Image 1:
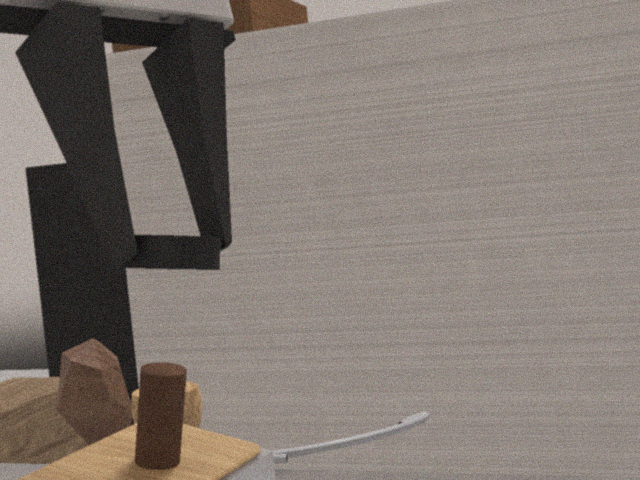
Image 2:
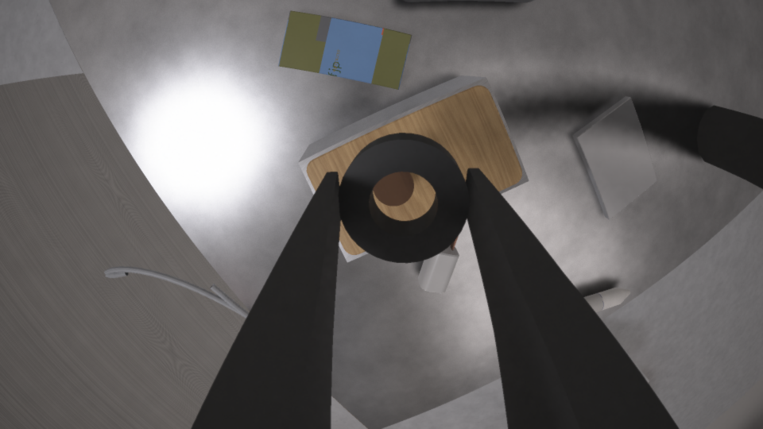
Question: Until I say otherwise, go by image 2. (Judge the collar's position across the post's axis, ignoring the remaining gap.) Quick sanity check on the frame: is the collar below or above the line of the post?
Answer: Above
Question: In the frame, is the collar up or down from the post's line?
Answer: It's up from the line in the frame.
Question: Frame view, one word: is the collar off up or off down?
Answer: up
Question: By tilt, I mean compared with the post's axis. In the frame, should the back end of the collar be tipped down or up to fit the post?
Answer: up
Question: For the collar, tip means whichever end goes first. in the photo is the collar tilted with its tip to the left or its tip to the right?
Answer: right
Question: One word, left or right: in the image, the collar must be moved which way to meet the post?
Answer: left
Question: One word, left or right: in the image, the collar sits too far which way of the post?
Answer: right
